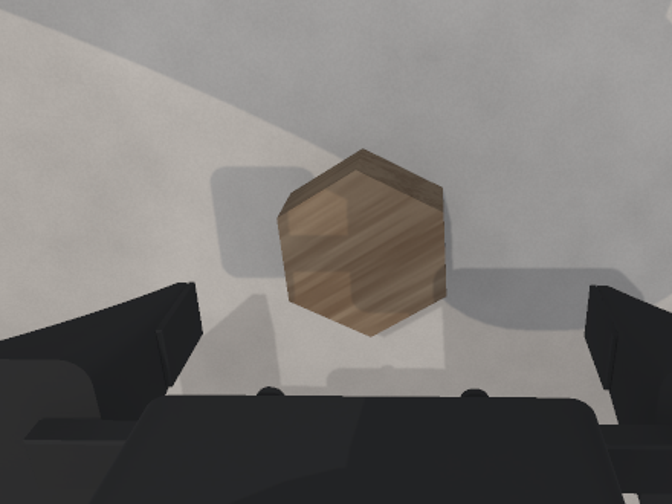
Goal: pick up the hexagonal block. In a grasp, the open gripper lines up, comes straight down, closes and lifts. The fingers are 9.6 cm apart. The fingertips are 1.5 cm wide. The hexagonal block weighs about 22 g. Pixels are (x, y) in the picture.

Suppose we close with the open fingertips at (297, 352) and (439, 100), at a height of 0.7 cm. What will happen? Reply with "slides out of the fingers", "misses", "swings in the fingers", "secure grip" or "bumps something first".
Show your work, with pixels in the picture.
Way in: clear.
The fingers overlap it by 1.2 cm from their tips.
Width at the pads: 4.6 cm
Once gripped, the pads press on it head-on.
Weight: about 22 g
Center of mass: (367, 243), 0.2 cm horizontally from the middle of where it's gripped
The pads can hold that.
Answer: secure grip
